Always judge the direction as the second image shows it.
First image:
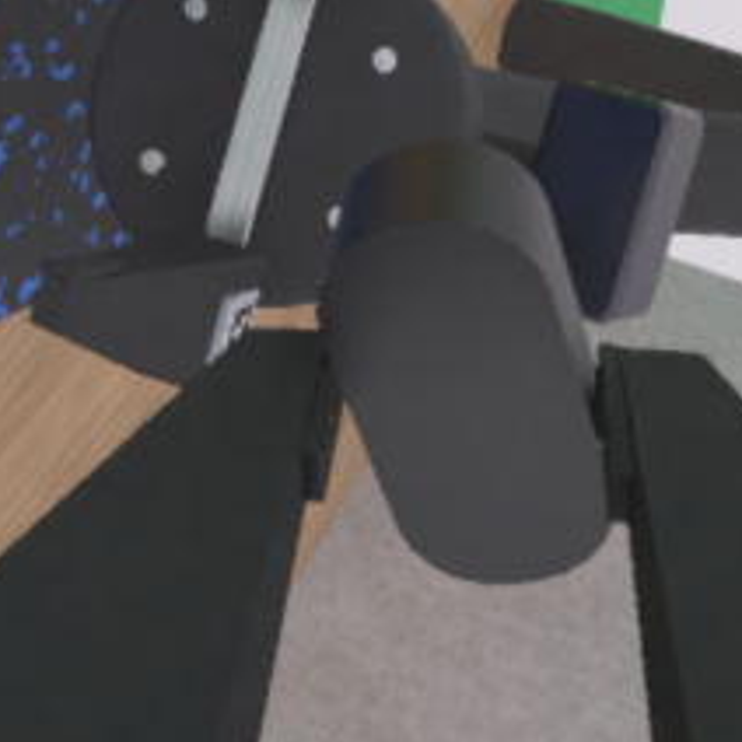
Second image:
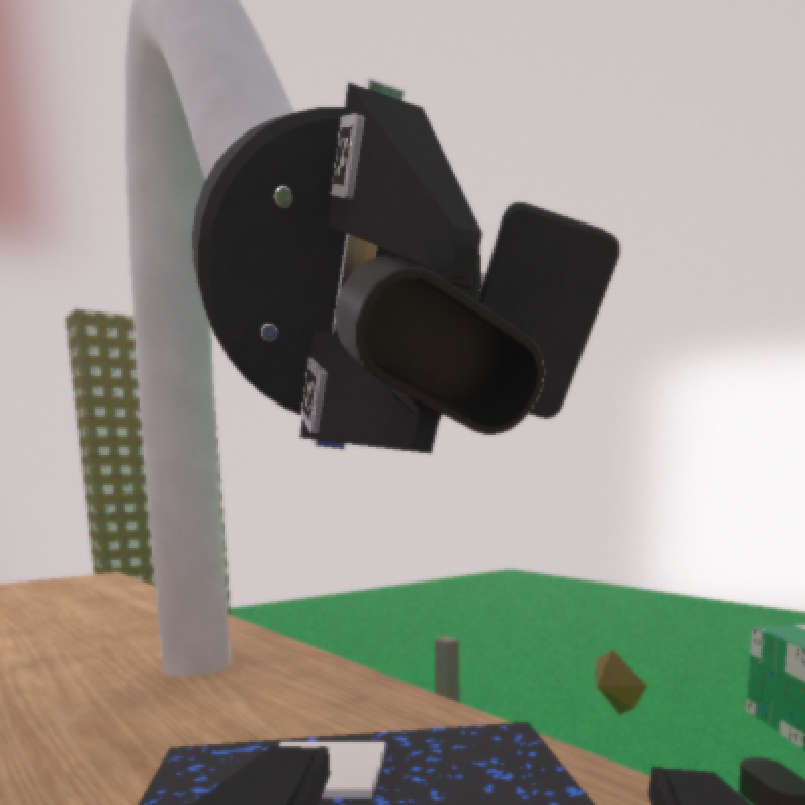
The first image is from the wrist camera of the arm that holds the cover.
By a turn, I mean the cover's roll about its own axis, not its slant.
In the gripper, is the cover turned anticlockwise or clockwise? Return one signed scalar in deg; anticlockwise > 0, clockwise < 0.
-18
